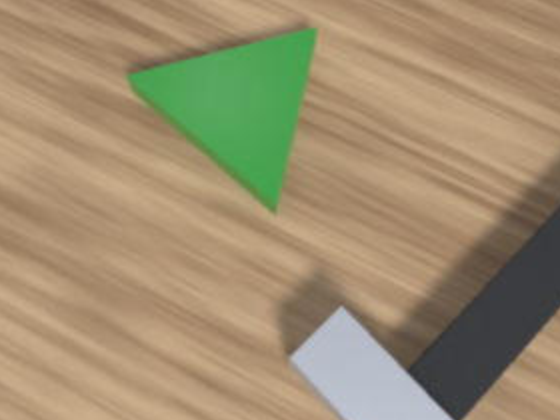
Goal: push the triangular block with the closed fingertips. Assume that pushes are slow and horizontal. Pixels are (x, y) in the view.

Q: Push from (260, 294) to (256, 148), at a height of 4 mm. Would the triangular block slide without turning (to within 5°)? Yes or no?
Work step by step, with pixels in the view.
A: In the view, it goes mostly up.
The center of mass is at (240, 106).
The push's line passes right of the center of mass.
Pushing up, right of the center of mass, turns it counterclockwise.
Answer: No
